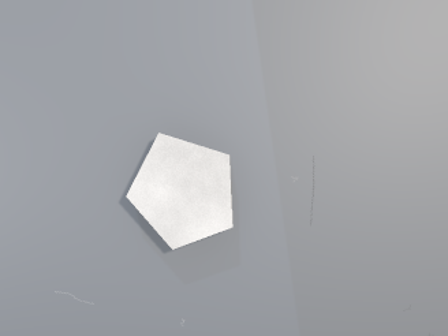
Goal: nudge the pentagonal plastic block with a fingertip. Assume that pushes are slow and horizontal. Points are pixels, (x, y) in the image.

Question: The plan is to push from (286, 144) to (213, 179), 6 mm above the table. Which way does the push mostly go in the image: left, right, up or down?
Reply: left

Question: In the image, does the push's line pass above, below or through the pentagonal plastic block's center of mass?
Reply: Through it

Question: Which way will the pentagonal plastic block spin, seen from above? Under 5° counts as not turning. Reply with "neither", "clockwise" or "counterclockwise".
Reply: neither
